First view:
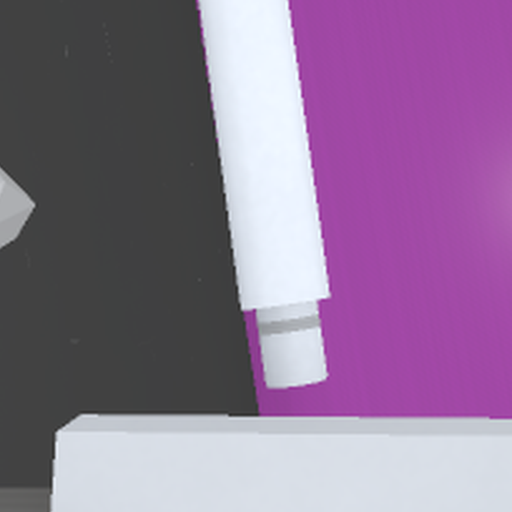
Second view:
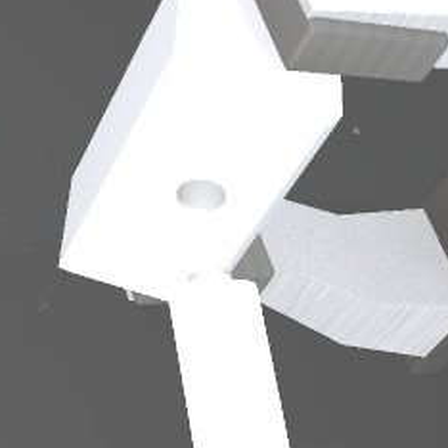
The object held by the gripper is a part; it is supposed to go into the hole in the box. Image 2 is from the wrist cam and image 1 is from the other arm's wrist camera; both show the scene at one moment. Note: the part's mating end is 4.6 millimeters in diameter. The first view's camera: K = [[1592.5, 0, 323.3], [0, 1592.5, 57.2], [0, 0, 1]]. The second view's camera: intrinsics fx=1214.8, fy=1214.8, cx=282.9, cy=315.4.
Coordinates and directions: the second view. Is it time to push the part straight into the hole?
No. Swing the part's rear end 12° left and 15° toward the camera, pivoting on its tip. Move the part 0.1 cm left and 0.3 cm toward the camera. Then guide it straight in.
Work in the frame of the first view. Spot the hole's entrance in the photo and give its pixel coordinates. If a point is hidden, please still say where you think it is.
(336, 434)
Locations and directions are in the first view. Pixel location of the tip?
(296, 382)
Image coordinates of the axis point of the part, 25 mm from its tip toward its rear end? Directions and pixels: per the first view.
(250, 52)
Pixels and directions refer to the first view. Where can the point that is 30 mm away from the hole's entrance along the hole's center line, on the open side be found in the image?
(338, 63)
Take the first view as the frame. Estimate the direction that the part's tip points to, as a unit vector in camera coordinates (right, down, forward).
[0.14, 0.99, -0.10]
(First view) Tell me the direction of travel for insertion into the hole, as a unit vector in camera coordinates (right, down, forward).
[-0.01, 0.92, -0.39]
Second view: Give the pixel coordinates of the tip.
(203, 243)
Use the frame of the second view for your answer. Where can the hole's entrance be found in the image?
(201, 197)
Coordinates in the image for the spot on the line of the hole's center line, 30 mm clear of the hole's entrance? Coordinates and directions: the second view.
(186, 433)
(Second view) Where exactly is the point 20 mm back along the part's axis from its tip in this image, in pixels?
(235, 417)
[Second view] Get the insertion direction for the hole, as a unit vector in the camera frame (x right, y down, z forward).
[0.00, -0.79, 0.62]
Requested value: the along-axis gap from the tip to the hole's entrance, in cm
0.3 cm
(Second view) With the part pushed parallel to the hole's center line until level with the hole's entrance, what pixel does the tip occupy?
(204, 219)
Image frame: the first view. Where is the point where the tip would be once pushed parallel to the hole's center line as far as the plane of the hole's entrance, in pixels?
(296, 429)
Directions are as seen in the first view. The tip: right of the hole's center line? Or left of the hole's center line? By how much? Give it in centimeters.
left, 0.3 cm
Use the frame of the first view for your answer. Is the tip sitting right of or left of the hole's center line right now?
left
